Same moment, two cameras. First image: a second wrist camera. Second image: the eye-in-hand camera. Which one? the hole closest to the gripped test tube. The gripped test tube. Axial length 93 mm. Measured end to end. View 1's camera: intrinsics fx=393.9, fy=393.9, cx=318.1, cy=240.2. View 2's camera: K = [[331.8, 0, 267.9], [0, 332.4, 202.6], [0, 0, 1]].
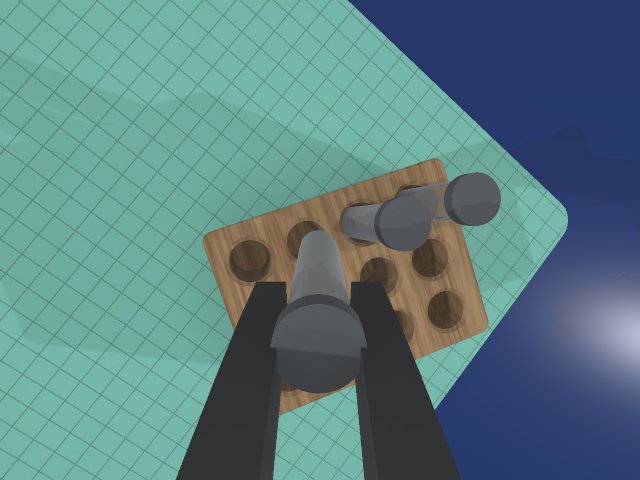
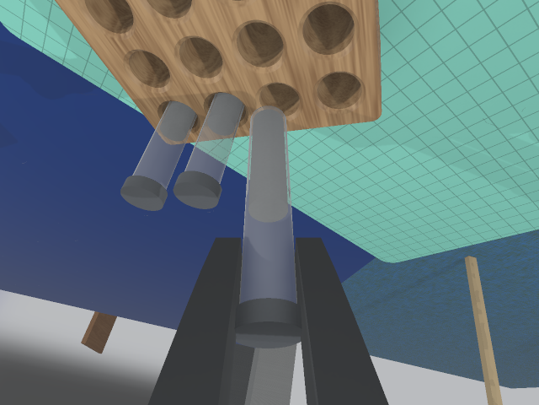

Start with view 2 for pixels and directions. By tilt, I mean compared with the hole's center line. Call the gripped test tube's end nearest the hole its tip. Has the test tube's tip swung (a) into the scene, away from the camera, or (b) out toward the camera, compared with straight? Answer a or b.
a
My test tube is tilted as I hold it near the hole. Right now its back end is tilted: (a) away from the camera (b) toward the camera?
b
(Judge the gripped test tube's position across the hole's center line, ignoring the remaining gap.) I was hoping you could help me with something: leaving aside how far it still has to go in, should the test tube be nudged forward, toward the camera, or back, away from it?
back
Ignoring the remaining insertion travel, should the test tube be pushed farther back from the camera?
Yes.
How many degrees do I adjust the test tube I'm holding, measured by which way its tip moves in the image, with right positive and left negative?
8°
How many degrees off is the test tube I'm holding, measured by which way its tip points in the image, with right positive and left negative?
-8°
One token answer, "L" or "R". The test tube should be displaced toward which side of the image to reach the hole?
R
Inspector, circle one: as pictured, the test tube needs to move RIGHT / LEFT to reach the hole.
Right
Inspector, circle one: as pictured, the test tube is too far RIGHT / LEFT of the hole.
Left
